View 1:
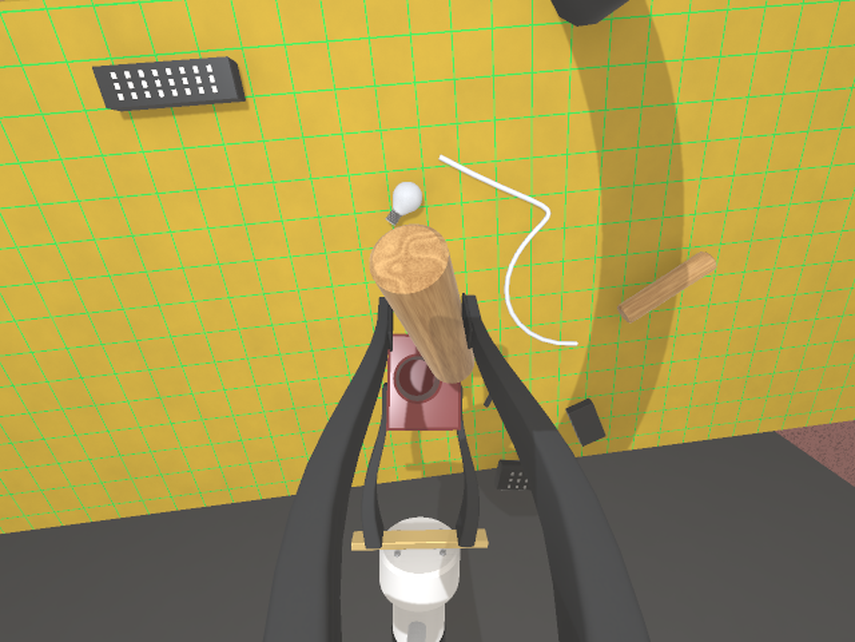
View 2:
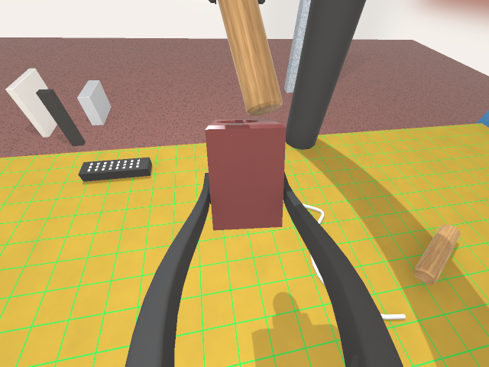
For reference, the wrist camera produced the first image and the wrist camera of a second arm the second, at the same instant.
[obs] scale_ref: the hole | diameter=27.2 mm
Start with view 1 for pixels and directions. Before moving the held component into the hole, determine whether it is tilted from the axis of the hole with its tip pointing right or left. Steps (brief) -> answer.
Tip at (452, 362)
50 mm back along its center line: (439, 331)
If it were straight, that would be at (463, 359)
The difference has a component of 23.1 px left
At about 2.09 px/mm, that's 23.1 / 2.09 = 11.1 mm
Its back end leans asin(11.1 / 50) = 13° that way, so its tip points right
=> right

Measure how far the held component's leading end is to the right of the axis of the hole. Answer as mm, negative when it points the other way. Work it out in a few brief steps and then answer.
Tip at (452, 362), hole at (417, 378)
Gap along the axis ≈ 6.7 mm
Pushed straight in, it lands at (451, 362)
Its miss has a component of 33.4 px right
Scale that way ≈ 1.62 px/mm
Offset = 33.4 / 1.62 = 20.6 mm
=> 20.6

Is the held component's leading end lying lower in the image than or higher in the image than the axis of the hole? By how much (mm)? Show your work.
Tip at (452, 362), hole at (417, 378)
Gap along the axis ≈ 6.7 mm
Pushed straight in, it lands at (451, 362)
Its miss has a component of 15.9 px toward the top of the picture
Scale that way ≈ 1.64 px/mm
Offset = 15.9 / 1.64 = 9.7 mm
=> higher, 9.7 mm

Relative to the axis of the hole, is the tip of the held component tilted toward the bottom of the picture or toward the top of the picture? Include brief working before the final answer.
Tip at (452, 362)
50 mm back along its center line: (439, 331)
If it were straight, that would be at (463, 359)
The difference has a component of 28.4 px toward the top of the picture
At about 2.1 px/mm, that's 28.4 / 2.1 = 13.5 mm
Its back end leans asin(13.5 / 50) = 16° that way, so its tip points toward the bottom of the picture
=> down
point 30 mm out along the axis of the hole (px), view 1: (418, 379)
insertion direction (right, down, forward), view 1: [-0.06, 0.14, 0.99]
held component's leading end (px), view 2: (265, 110)
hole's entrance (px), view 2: (237, 121)
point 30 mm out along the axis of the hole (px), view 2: (236, 73)
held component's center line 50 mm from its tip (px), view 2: (247, 40)
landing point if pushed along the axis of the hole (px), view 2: (265, 120)
